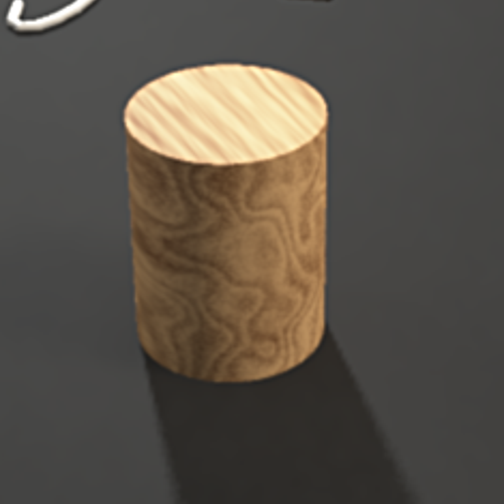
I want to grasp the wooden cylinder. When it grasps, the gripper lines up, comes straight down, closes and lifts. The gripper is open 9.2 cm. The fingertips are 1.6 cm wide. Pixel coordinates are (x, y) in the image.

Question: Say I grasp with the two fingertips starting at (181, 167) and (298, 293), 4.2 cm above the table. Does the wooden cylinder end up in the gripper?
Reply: Yes.
